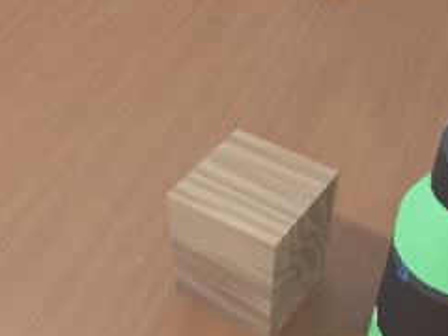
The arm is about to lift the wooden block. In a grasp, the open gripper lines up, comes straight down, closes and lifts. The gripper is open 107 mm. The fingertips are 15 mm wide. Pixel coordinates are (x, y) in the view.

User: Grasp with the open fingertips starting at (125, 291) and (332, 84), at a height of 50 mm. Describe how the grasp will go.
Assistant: The fingers miss it, and close on air.
